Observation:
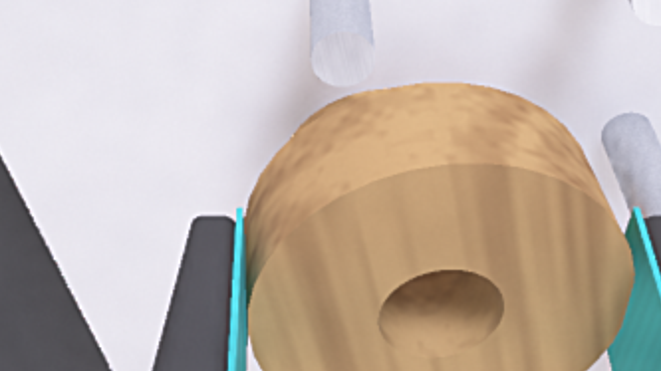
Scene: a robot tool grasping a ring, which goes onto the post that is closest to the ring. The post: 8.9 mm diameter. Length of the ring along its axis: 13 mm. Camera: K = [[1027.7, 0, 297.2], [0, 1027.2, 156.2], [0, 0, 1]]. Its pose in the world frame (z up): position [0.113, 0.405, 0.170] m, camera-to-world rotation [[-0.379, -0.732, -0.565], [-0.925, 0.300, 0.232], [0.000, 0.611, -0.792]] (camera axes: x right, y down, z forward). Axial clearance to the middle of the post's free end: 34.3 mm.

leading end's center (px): [418, 227]
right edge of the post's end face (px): [375, 56]
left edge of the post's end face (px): [311, 63]
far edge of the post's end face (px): [346, 86]
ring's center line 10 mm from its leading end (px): [435, 291]
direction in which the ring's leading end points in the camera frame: [-0.08, -0.61, 0.79]
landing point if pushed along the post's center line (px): [395, 61]
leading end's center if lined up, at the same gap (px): [354, 225]

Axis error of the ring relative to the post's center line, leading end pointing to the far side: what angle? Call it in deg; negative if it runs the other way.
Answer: -1

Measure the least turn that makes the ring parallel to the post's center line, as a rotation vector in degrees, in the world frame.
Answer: [-4, 2, 0]

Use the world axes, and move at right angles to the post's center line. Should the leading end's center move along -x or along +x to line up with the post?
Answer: +x

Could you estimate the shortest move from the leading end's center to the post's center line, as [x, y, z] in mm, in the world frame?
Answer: [3.0, 6.6, 0.0]

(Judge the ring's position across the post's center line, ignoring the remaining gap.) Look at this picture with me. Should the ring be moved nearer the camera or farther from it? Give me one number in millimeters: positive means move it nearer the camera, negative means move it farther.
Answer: +1 mm

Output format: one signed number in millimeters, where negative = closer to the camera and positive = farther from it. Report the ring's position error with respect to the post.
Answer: 1

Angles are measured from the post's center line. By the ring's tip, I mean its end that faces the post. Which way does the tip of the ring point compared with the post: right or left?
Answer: Left

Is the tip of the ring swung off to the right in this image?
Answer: No.

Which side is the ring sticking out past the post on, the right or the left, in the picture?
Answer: right

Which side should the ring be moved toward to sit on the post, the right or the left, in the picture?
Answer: left
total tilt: 4 degrees
